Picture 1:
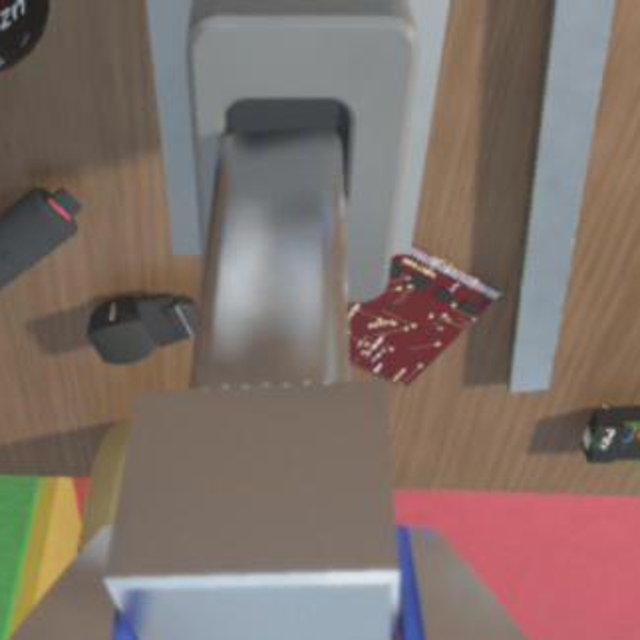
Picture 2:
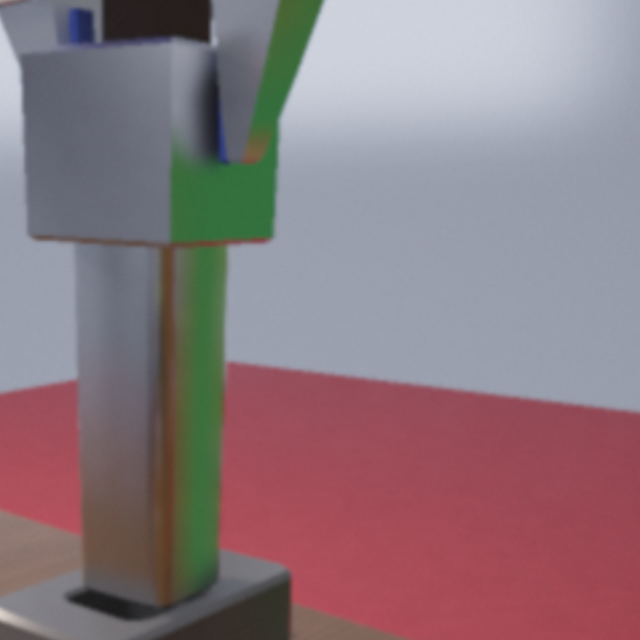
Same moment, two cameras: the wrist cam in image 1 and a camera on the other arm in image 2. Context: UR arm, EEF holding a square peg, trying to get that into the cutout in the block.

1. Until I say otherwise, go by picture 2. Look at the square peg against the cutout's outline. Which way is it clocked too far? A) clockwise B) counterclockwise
B
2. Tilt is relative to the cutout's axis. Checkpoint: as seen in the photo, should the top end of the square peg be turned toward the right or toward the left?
left
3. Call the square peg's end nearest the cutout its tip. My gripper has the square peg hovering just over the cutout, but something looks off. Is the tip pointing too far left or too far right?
Too far left.
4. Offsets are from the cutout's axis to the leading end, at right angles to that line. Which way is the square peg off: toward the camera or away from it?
Away from the camera, 2.7 mm.
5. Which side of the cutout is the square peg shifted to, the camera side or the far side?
The far side, 2.7 mm.
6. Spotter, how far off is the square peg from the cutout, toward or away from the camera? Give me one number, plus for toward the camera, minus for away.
-2.7 mm
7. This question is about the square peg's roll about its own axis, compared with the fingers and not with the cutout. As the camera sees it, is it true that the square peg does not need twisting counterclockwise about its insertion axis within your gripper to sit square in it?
Yes
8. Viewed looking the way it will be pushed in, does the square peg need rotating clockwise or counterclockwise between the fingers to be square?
clockwise
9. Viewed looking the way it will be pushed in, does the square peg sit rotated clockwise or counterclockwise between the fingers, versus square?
counterclockwise
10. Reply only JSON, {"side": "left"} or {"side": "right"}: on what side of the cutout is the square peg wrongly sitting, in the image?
{"side": "right"}
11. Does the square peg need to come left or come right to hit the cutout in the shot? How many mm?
Left, 3.5 mm
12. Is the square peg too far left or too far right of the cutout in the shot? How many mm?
Right, 3.5 mm
